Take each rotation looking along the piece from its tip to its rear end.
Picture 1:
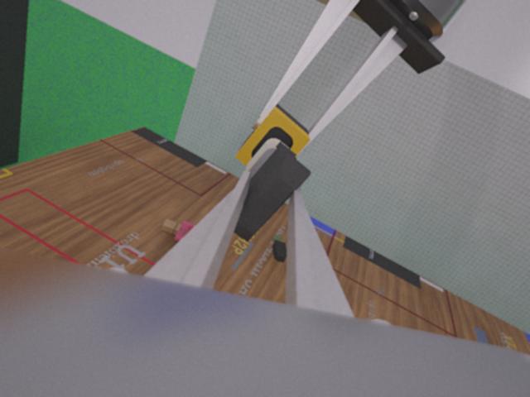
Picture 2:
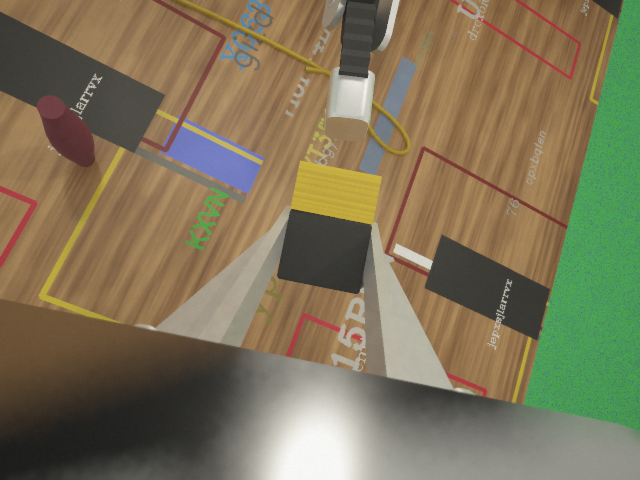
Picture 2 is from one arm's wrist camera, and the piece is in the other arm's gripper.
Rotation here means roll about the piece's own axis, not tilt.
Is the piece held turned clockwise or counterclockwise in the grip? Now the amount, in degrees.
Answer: counterclockwise, 29 deg

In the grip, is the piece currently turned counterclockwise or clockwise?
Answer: counterclockwise
